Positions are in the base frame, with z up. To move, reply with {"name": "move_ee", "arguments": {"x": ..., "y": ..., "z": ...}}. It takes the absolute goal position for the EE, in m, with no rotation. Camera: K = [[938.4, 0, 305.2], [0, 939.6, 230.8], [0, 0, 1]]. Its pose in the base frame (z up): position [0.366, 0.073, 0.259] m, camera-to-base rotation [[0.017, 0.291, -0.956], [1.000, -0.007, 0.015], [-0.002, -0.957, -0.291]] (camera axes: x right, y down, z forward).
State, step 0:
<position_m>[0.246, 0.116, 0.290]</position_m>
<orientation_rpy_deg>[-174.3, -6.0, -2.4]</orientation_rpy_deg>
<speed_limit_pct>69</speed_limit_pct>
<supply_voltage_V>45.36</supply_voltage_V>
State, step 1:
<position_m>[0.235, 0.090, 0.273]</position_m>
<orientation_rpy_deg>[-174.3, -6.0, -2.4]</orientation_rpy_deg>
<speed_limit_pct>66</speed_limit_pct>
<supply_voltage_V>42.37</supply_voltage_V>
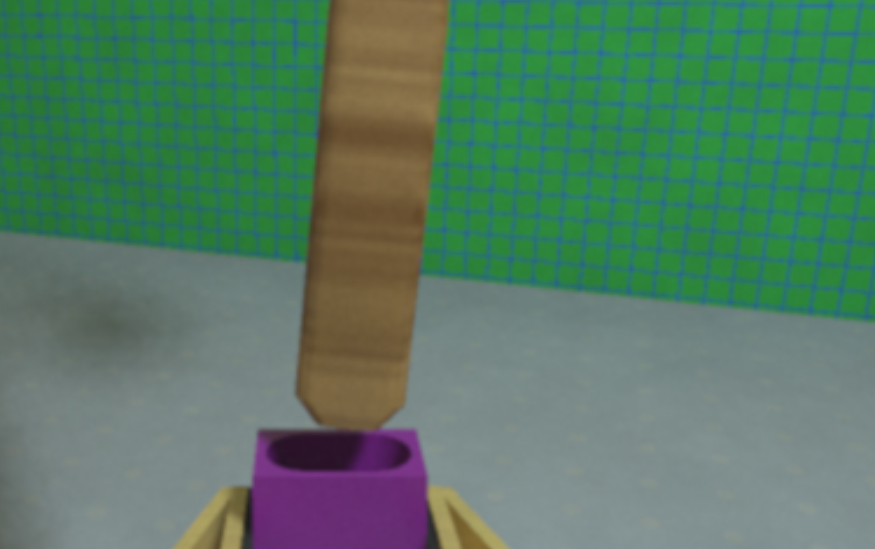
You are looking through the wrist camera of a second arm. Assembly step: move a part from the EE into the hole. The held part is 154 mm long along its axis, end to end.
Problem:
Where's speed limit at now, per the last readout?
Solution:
66%
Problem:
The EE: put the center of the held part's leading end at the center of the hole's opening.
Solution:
{"name": "move_ee", "arguments": {"x": 0.232, "y": 0.089, "z": 0.267}}
